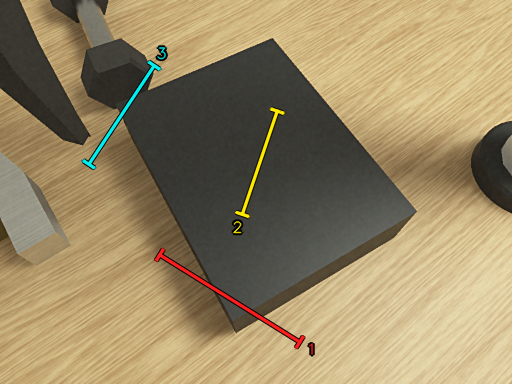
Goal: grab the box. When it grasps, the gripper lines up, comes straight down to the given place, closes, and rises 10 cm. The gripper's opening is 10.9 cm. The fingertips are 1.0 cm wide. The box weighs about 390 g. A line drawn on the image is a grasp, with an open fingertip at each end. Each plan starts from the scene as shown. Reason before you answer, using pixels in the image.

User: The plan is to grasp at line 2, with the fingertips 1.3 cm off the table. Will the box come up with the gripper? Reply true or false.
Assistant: Open fingertips: (242, 214) and (277, 111)
Way in: a finger hits the box at (285, 81).
Answer: false

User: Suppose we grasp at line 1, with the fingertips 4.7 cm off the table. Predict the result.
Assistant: Open fingertips: (159, 254) and (299, 342)
Way in: clear.
The fingers overlap it by 0.7 cm from their tips.
They meet a corner or a slope.
That's too steep for friction to hold.
Answer: It slips out as the fingers close.
